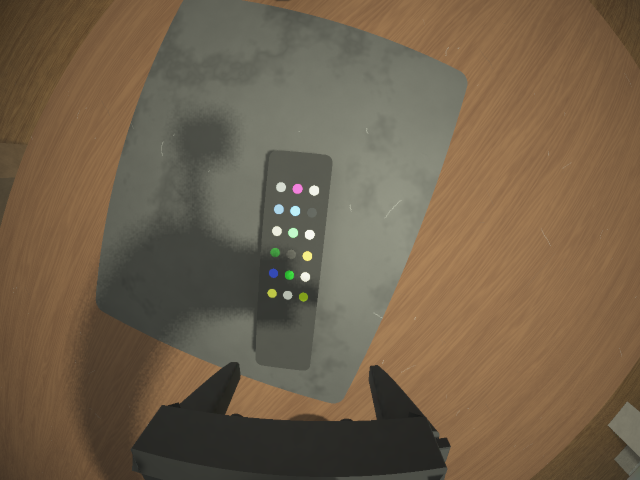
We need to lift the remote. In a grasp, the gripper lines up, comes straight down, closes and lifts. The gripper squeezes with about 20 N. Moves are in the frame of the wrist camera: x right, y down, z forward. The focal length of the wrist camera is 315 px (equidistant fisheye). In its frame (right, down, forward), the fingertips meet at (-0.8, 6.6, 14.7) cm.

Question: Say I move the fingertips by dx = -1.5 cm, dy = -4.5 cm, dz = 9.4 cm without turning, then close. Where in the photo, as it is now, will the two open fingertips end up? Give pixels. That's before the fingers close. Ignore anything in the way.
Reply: (249, 266) and (332, 267)

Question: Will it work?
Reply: Yes.

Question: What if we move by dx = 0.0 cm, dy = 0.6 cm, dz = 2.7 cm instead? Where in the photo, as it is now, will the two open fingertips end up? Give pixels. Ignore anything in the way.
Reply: (251, 362) and (361, 364)

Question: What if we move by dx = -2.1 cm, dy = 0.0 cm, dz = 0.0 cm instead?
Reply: (201, 366) and (326, 374)

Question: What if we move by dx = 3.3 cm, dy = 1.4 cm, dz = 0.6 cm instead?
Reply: (306, 390) and (426, 386)

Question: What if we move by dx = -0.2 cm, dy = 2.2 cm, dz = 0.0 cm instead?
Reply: (239, 405) and (363, 409)
